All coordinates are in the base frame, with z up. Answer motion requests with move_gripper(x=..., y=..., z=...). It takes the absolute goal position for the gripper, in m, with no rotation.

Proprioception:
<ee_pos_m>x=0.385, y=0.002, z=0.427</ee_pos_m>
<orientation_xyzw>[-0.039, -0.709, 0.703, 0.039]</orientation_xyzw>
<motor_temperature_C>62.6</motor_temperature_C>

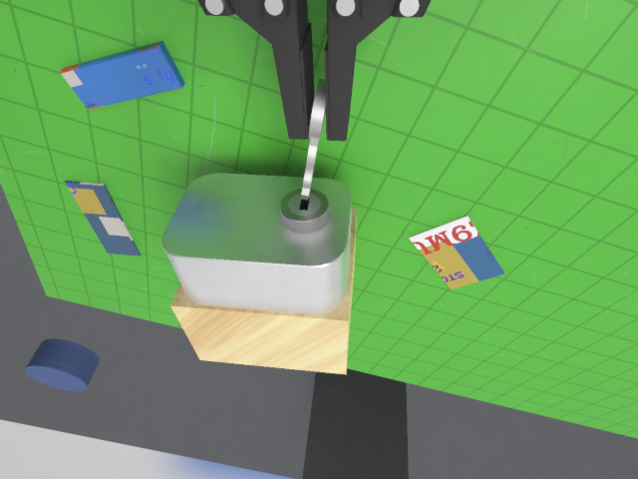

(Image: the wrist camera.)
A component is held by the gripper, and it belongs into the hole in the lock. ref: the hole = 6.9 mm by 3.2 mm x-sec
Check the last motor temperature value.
62.6 C
